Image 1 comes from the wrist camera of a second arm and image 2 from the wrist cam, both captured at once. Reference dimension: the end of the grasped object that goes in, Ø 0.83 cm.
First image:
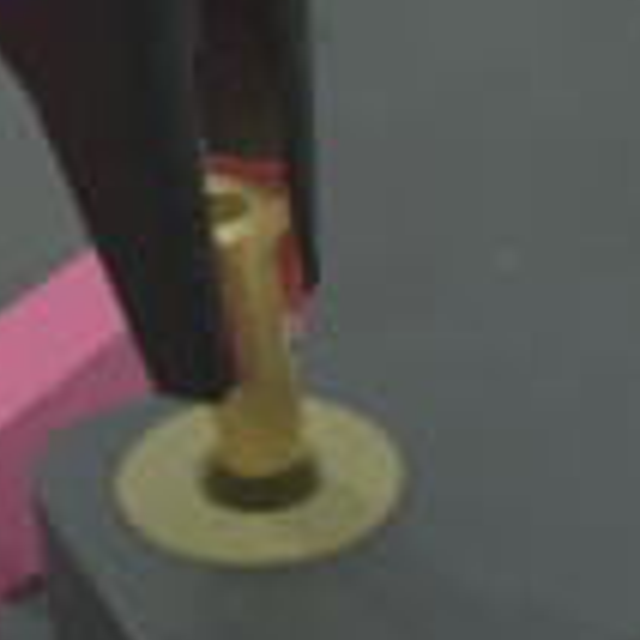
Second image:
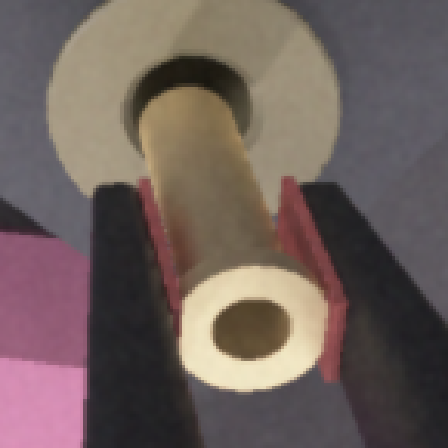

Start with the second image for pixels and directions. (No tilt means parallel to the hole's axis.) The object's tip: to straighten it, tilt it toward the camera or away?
Away, by 5.5°.
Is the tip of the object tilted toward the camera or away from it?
toward
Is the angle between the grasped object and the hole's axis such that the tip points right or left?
left
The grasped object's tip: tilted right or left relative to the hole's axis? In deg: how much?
4.6° left
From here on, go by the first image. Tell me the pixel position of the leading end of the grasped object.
[263, 446]
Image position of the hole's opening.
[260, 471]
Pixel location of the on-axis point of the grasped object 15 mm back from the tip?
[236, 312]
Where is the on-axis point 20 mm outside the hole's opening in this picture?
[250, 283]
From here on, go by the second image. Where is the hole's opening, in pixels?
[192, 114]
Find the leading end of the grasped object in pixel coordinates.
[185, 126]
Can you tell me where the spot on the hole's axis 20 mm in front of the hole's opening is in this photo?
[217, 242]
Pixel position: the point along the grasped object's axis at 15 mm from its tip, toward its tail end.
[221, 235]
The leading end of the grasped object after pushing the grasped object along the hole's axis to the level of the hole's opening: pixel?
[183, 113]
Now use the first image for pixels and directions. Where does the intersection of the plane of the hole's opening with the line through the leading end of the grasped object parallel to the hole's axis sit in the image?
[264, 467]
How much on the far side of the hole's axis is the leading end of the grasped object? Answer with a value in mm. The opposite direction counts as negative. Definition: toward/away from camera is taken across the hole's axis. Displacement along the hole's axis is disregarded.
+0.7
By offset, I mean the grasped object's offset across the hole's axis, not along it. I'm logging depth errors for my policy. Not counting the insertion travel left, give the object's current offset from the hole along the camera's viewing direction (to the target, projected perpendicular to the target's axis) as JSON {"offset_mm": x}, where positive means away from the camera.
{"offset_mm": 0.7}
